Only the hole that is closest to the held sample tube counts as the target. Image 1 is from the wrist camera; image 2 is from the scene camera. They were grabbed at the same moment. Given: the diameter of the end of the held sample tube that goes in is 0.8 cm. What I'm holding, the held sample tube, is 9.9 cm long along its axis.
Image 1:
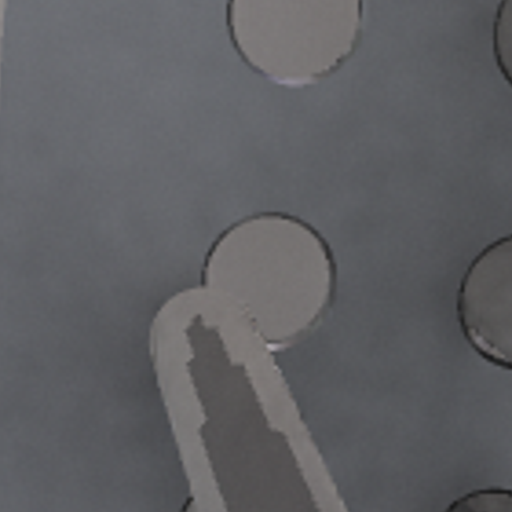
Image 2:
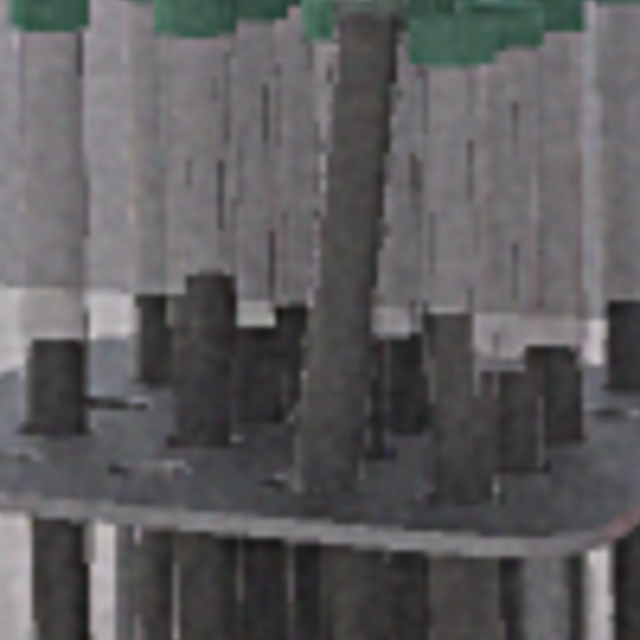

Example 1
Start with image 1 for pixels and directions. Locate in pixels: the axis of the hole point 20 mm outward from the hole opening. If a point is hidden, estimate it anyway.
x=294, y=317
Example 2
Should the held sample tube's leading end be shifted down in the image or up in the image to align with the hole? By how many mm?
up, 4.0 mm
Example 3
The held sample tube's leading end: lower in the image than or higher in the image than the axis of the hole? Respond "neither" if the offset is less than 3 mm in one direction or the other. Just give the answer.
lower
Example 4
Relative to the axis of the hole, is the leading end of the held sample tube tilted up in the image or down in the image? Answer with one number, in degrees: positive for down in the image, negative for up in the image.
-6
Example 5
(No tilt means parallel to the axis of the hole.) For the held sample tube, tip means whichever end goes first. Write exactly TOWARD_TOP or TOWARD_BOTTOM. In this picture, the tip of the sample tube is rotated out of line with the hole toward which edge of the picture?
TOWARD_TOP
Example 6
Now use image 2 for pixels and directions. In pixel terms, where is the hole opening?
x=303, y=482
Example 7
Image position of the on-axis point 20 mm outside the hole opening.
x=299, y=309
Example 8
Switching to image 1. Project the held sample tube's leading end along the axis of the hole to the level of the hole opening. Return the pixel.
x=201, y=337
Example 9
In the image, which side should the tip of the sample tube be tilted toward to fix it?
Right
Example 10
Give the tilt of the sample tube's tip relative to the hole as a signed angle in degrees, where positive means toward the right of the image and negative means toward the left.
-2°
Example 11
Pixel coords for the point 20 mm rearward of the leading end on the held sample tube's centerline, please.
x=230, y=411
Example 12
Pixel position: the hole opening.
x=268, y=282
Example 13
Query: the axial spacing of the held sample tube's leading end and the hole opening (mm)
0.6 mm
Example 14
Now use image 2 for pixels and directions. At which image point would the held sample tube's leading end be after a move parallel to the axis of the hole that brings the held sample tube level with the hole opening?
x=327, y=492
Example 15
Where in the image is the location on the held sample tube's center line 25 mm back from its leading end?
x=347, y=271
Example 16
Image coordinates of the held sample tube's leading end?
x=326, y=487
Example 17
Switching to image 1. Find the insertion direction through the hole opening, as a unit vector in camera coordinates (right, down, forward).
[0.02, -0.31, 0.95]
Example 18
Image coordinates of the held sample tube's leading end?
x=202, y=338
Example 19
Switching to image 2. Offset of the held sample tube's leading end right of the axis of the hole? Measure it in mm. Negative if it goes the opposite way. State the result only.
+2.7
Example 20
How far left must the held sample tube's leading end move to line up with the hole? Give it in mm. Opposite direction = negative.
+2.7
